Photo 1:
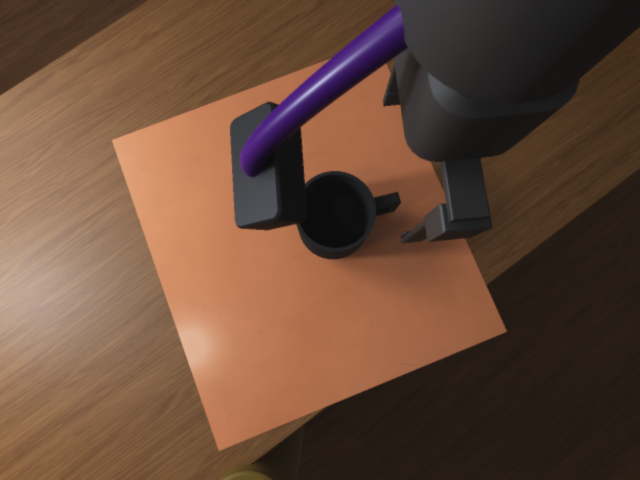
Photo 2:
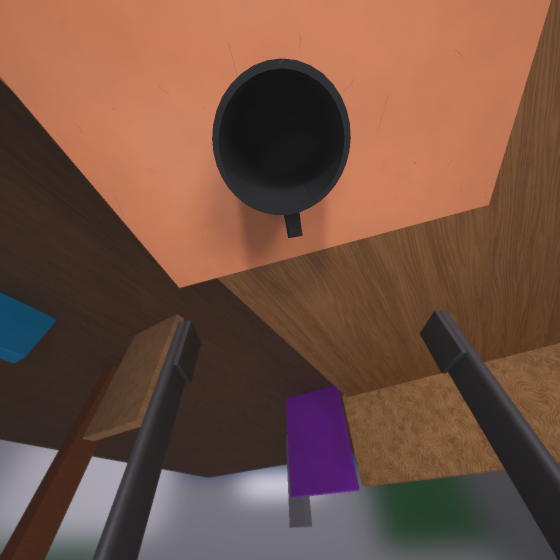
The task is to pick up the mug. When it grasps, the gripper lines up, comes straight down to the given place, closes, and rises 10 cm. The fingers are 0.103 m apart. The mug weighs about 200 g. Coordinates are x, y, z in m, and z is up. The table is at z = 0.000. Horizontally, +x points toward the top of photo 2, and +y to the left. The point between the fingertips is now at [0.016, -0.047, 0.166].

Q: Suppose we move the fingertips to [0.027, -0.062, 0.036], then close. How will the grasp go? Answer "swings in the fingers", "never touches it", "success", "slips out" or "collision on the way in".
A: success

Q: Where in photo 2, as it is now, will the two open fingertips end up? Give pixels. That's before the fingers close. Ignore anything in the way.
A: [248, 193] and [372, 188]

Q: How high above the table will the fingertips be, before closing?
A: 0.036 m
